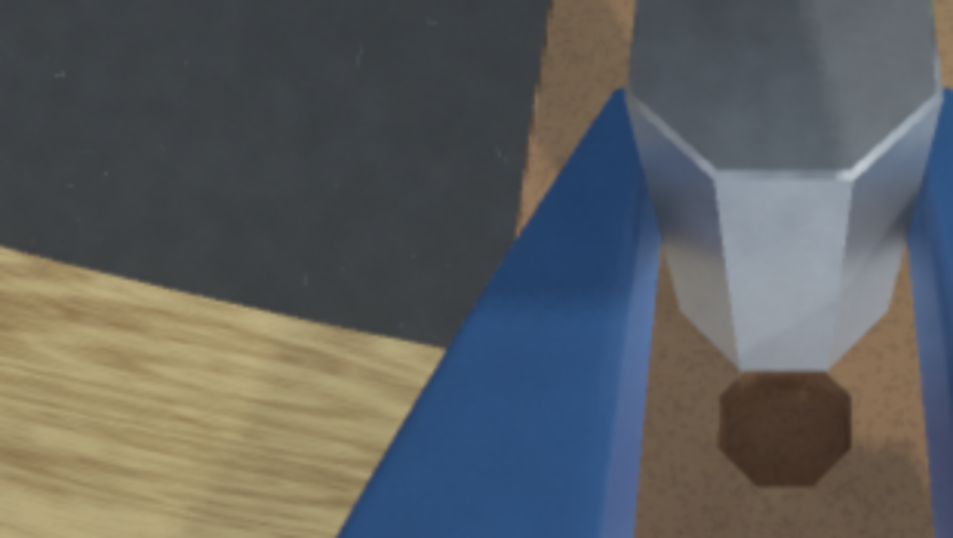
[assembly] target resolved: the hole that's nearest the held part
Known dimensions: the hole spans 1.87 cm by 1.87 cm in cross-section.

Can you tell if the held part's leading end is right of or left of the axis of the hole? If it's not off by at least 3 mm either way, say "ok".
ok
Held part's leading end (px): (783, 274)
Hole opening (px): (785, 421)
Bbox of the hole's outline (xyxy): [718, 359, 852, 486]
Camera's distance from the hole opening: 14.0 cm
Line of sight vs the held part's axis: 23°
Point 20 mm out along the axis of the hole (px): (784, 381)
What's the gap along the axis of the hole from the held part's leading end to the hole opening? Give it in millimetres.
Hard to tell from nearly end-on: probably 47 to 62 mm. A look from the side would help.
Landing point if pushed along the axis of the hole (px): (785, 421)
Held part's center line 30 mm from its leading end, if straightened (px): (782, 89)
